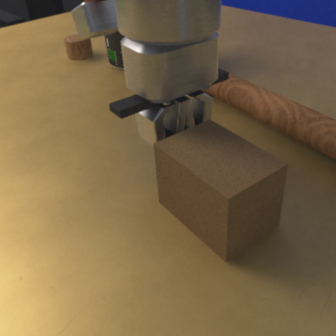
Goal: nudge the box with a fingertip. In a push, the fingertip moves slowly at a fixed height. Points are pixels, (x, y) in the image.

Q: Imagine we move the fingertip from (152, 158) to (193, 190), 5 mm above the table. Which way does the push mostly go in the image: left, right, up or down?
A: right

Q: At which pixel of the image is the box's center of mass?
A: (217, 185)

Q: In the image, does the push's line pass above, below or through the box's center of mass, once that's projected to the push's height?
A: Through it

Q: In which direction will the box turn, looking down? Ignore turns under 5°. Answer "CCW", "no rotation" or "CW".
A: no rotation
